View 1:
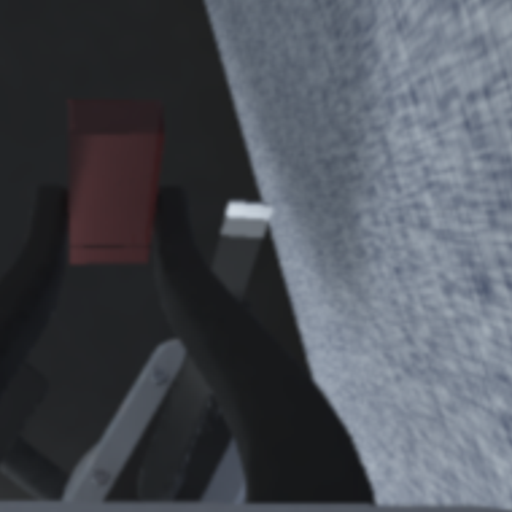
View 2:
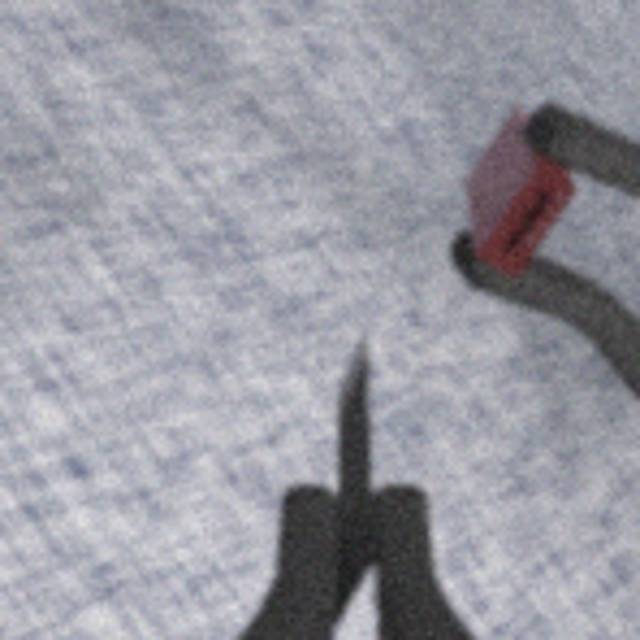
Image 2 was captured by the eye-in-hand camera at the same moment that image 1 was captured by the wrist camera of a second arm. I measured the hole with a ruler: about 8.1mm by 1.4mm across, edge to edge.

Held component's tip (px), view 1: [251, 203]
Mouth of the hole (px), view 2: [526, 223]
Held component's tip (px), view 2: [353, 357]
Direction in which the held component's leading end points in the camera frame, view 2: [0.00, -0.45, 0.89]
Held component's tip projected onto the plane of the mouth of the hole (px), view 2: [353, 356]
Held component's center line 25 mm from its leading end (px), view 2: [353, 440]
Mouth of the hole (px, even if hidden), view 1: [108, 247]
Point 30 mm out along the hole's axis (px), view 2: [549, 306]
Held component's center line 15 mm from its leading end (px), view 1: [237, 249]
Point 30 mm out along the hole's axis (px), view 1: [103, 326]
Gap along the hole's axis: 0 mm
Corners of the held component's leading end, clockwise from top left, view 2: [364, 330], [368, 332], [341, 383], [337, 381]

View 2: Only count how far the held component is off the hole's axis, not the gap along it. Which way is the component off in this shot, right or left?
It's off to the left.

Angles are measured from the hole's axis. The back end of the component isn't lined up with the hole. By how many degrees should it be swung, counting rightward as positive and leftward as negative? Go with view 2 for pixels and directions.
-1.7°

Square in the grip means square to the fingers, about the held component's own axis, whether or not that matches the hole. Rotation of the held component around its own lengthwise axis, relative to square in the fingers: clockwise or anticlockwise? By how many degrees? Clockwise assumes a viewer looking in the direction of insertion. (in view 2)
26.6° clockwise
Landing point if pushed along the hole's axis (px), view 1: [252, 201]

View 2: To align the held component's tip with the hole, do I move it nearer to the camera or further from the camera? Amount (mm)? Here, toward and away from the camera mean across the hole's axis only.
14 mm nearer

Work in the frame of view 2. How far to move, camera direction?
14 mm toward the camera.
